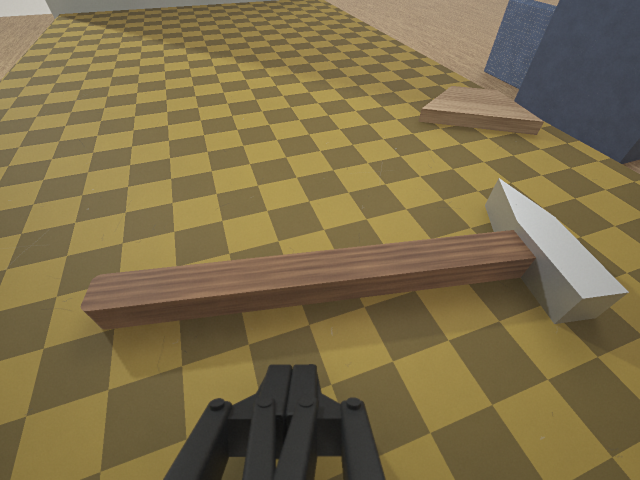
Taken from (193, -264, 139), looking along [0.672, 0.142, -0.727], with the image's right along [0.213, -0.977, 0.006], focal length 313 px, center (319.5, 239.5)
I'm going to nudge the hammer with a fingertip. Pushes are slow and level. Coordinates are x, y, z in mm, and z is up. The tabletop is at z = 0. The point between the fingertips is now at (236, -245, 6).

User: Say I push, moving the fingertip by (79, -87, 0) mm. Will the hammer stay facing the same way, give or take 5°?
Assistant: No

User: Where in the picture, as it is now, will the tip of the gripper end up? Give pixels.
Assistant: (488, 269)
